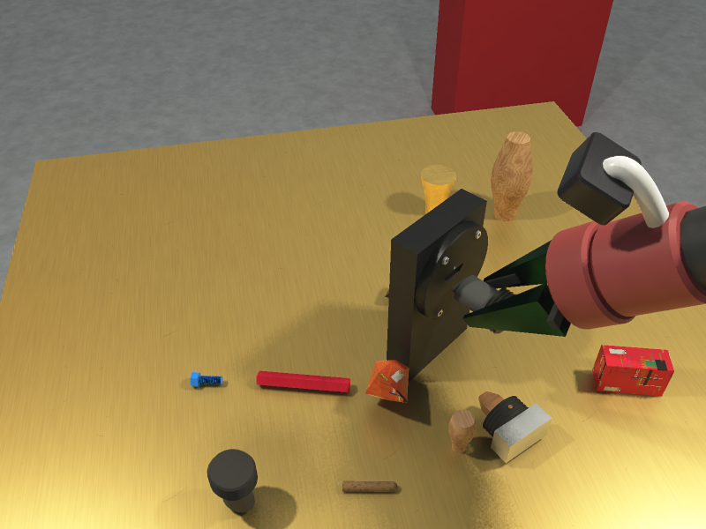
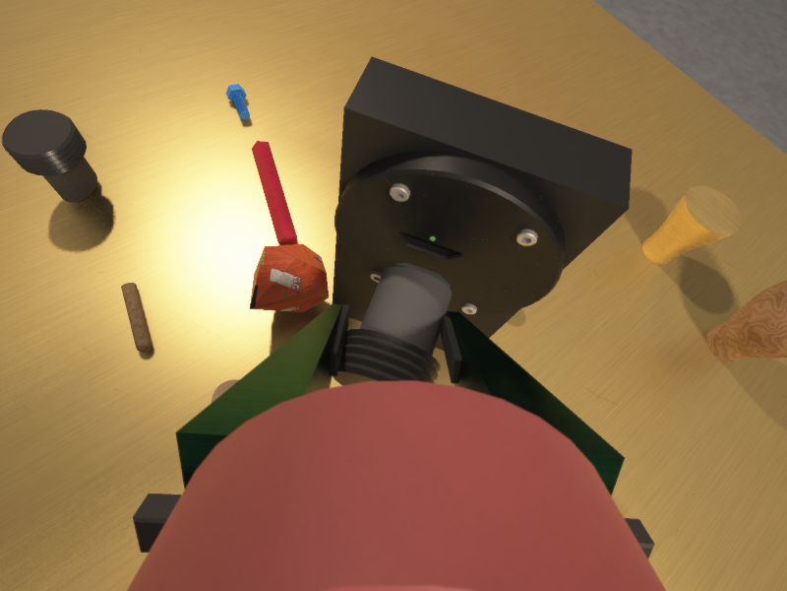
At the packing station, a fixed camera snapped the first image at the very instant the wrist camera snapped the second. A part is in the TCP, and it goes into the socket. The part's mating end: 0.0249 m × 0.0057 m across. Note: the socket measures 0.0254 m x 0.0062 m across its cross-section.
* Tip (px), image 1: (458, 283)
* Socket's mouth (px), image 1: (453, 273)
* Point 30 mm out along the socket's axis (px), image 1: (483, 290)
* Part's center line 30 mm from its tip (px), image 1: (487, 302)
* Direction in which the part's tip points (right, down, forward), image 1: [-0.70, -0.50, 0.50]
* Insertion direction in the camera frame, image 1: [-0.73, -0.46, 0.51]
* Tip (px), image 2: (422, 270)
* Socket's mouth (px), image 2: (428, 247)
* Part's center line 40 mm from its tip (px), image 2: (388, 361)
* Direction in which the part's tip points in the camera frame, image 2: [0.33, -0.85, 0.42]
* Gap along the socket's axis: 5.4 mm
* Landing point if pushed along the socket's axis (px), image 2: (425, 259)
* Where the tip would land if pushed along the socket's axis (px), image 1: (453, 280)
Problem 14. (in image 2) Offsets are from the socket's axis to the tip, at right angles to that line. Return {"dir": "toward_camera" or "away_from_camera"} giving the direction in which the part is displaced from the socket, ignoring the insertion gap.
{"dir": "away_from_camera"}
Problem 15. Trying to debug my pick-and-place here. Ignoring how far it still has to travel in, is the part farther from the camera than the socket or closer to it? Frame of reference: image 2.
Farther
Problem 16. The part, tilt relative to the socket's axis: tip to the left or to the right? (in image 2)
Right
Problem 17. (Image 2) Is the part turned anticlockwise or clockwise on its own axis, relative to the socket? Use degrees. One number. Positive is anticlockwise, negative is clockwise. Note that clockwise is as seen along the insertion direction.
+5
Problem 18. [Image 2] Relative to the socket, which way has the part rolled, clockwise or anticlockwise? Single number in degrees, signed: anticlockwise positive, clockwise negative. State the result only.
+5
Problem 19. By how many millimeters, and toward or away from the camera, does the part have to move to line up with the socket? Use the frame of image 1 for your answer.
6.8 mm toward the camera.
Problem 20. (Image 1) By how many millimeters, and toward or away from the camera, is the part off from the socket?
6.8 mm away from the camera.
